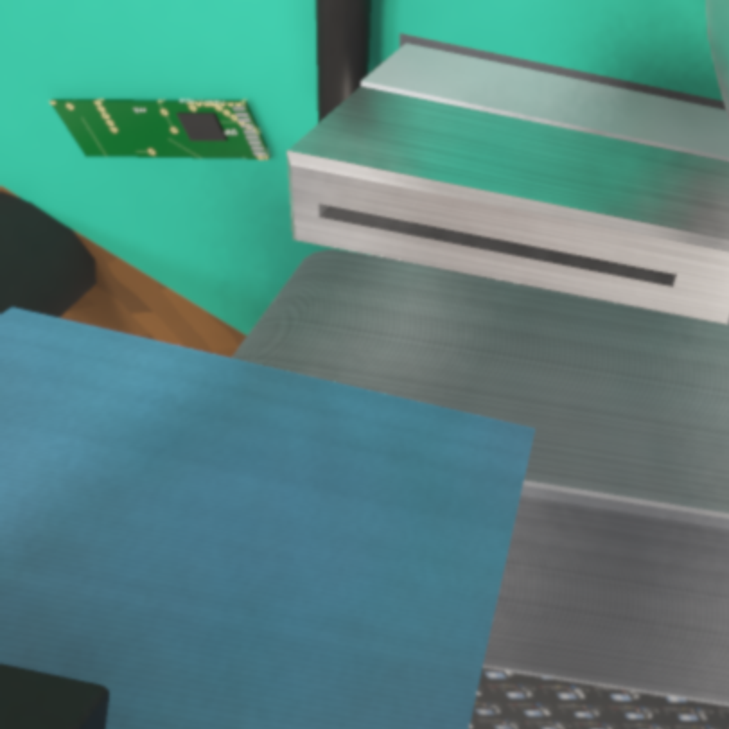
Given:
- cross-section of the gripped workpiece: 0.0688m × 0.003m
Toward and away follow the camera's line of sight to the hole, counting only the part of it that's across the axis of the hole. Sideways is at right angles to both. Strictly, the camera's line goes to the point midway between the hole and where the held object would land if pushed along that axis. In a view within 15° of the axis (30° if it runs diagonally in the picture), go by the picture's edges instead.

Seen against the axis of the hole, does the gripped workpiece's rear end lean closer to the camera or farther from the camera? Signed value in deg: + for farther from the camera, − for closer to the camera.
-8
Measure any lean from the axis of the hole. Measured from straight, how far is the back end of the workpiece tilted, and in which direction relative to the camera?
8°, toward the camera
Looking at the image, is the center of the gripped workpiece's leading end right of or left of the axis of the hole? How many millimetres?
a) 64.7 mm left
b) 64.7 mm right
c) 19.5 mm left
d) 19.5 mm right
c
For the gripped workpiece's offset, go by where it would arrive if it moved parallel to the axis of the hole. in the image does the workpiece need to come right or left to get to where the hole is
right
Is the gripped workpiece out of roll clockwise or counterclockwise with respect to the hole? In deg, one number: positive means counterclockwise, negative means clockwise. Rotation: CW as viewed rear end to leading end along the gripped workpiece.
-4
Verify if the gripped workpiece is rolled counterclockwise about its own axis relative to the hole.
No
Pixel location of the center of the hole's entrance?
(499, 246)
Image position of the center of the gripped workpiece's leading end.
(282, 377)
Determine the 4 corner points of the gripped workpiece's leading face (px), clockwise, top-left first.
(13, 306), (535, 427), (530, 443), (14, 325)
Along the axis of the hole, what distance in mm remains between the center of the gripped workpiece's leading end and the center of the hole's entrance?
37.1 mm
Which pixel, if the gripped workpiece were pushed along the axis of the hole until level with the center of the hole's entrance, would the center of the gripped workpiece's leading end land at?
(398, 212)
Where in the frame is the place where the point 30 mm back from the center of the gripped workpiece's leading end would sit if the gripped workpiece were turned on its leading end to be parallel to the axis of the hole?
(86, 658)
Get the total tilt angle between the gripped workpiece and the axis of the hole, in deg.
8 degrees
